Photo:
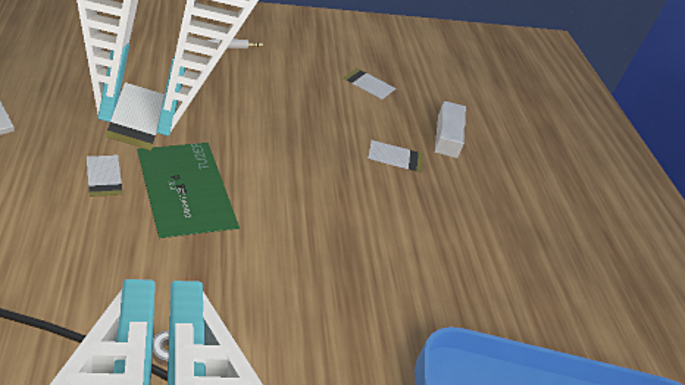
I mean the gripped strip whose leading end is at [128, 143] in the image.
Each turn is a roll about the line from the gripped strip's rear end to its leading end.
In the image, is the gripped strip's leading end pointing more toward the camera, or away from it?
Toward

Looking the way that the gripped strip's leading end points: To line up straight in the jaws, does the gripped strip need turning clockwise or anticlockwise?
Clockwise
